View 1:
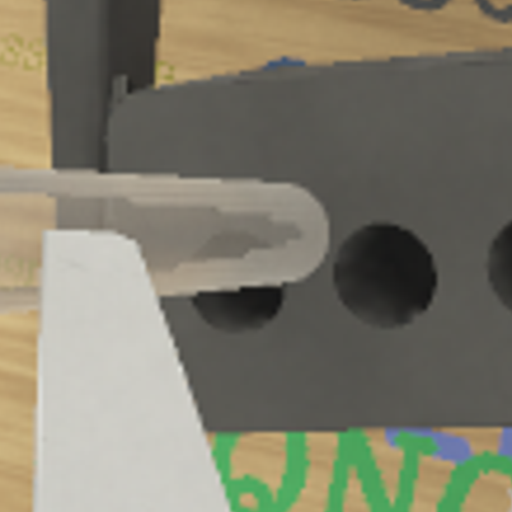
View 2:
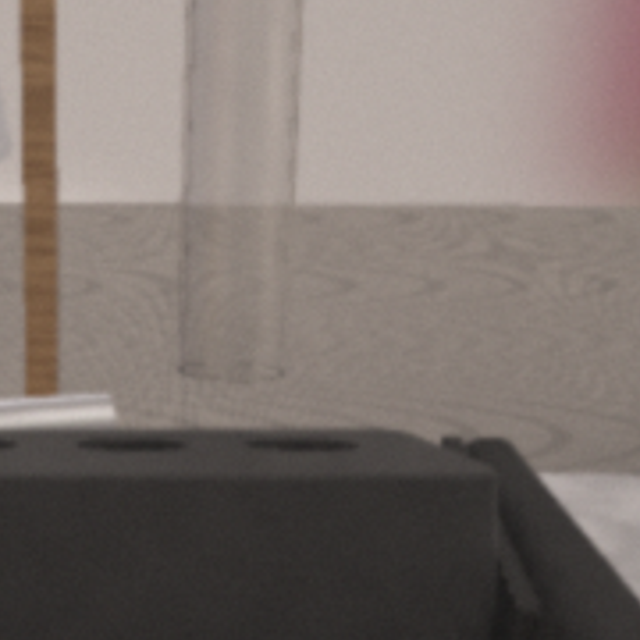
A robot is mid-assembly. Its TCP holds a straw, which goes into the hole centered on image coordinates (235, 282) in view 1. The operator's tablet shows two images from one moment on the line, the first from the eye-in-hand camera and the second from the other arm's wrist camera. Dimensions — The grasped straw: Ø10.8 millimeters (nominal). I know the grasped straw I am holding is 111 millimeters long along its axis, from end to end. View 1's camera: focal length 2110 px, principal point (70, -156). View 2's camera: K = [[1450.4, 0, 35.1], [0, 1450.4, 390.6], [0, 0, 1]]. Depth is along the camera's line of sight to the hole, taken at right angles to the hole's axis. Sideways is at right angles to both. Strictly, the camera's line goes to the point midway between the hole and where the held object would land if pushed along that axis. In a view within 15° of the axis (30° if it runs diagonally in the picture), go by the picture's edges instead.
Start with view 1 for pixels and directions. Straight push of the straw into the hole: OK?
Not yet. Tilt the straw's back end 6 deg toward the bottom of the picture, pivoting on its tip. Shift the straw 3 mm toward the bottom of the picture and 10 mm further from the camera. Then push it straight in.
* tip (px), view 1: (281, 232)
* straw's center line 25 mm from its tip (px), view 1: (215, 234)
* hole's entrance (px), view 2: (300, 444)
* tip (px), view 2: (231, 371)
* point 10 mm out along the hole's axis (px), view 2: (301, 346)
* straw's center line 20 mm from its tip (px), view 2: (238, 162)
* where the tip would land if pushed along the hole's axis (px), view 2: (230, 452)
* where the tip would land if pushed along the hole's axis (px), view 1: (298, 224)

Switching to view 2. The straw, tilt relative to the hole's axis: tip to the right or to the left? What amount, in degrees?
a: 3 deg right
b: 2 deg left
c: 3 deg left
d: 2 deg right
b
